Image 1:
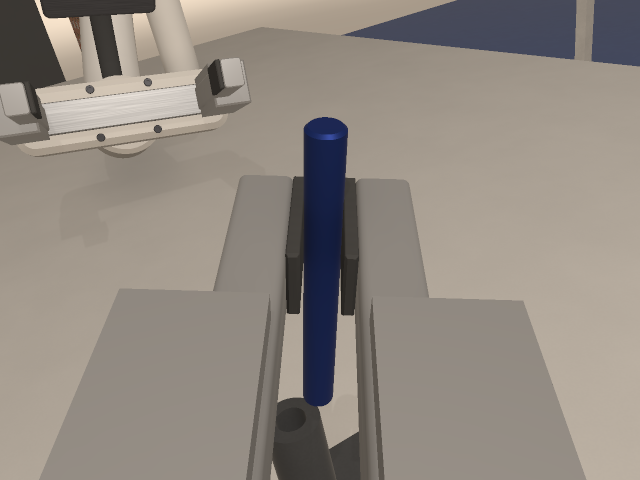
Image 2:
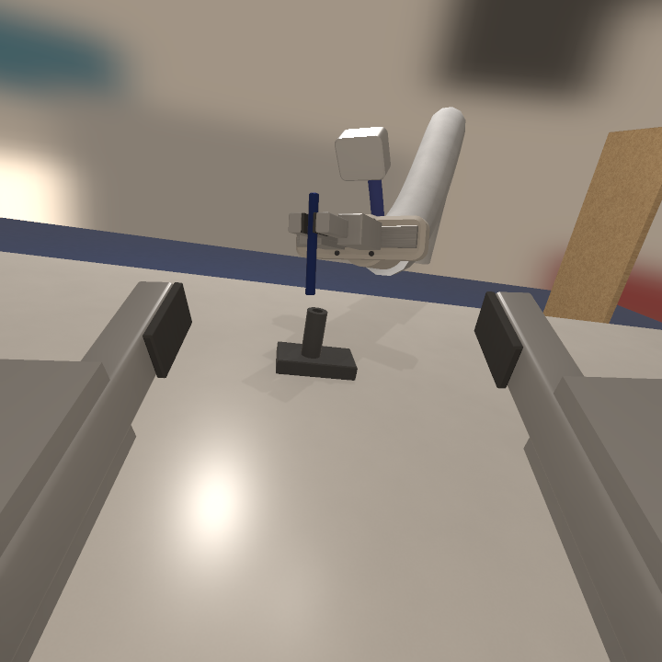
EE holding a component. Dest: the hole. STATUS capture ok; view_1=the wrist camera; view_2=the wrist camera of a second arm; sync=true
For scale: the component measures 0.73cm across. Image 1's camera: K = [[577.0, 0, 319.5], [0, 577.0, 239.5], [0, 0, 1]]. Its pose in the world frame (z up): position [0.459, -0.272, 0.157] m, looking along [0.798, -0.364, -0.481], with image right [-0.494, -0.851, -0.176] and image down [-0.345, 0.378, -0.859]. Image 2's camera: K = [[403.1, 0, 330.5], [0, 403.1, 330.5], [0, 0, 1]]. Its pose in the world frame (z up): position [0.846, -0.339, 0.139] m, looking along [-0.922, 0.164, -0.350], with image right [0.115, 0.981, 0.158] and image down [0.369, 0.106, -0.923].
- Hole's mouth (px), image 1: [290, 419]
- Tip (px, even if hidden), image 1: [317, 395]
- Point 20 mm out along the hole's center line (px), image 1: [274, 360]
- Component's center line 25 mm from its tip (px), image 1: [320, 325]
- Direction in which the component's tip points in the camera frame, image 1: [-0.02, 0.78, 0.63]
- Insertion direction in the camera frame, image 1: [0.18, 0.86, 0.48]
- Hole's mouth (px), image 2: [317, 310]
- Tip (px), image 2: [310, 295]
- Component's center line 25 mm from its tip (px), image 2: [311, 260]
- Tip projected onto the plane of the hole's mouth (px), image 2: [308, 306]
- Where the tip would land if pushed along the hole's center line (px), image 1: [324, 422]
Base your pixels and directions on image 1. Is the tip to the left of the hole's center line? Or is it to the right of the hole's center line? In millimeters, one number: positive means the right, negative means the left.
8.0
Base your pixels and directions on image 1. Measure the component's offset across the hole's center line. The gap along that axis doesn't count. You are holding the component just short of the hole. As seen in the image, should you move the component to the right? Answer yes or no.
No
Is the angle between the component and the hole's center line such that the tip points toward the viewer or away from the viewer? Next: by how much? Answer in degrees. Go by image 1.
12° away
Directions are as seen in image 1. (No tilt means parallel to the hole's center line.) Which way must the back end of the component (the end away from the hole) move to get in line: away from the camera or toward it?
Away from the camera
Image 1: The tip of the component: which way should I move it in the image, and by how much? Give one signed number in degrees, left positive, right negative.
-9°
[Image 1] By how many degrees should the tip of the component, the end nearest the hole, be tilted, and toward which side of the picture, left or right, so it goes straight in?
9° to the right
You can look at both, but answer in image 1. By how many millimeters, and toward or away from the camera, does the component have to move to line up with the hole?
4.3 mm away from the camera.
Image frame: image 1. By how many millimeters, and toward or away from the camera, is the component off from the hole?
4.3 mm toward the camera.
